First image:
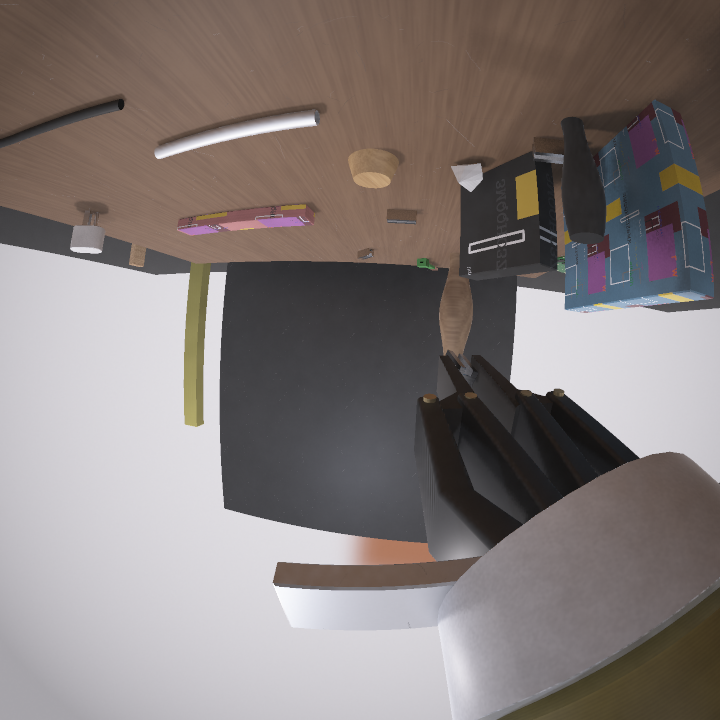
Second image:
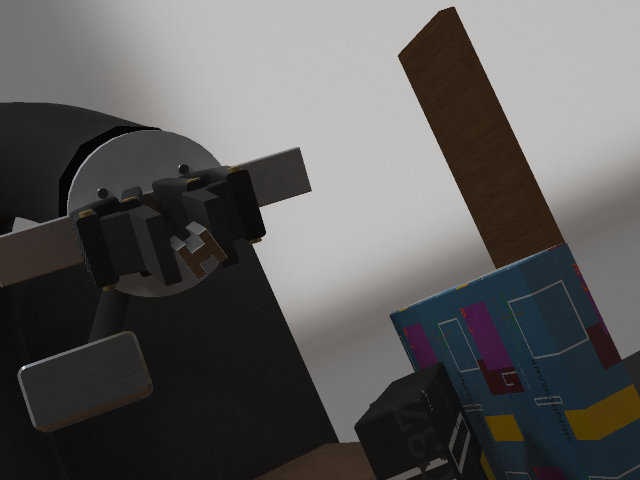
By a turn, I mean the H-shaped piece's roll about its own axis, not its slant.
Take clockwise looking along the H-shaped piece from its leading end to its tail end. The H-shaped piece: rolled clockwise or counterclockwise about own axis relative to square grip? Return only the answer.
counterclockwise
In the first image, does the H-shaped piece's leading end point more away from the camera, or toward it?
away
